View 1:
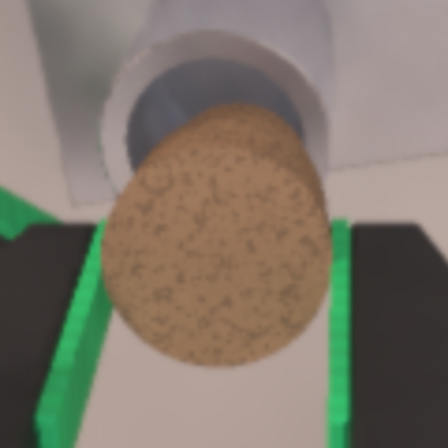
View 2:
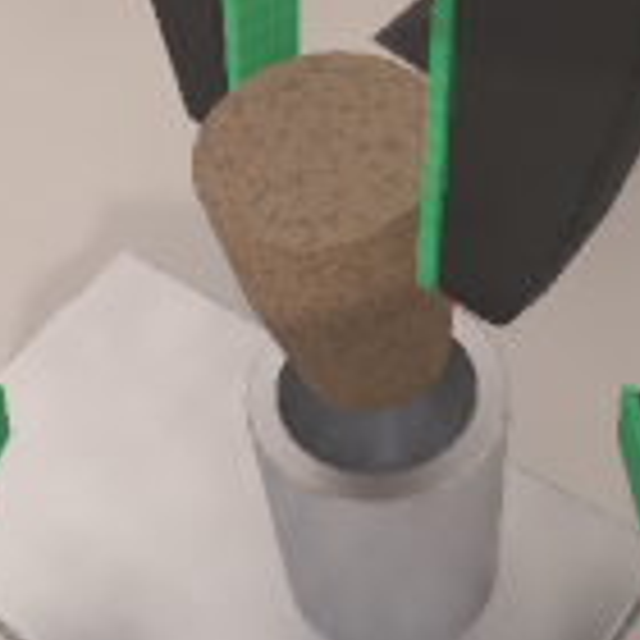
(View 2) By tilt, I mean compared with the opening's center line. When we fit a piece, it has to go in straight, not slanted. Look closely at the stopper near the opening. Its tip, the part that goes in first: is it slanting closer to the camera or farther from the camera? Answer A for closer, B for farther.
B
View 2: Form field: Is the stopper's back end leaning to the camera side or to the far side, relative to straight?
The back end leans 4.5° to the camera side.
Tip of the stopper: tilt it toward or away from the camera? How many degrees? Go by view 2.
Toward, 4.5°
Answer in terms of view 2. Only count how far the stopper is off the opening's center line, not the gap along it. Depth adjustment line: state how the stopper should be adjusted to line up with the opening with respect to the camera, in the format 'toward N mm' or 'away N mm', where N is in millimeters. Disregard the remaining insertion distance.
toward 3.7 mm
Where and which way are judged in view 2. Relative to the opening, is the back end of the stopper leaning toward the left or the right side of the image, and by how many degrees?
Toward the left side, 5.6 degrees
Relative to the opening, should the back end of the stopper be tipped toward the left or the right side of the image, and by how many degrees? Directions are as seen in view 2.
Toward the right side, 5.6 degrees
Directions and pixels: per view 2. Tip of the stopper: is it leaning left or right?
Right.
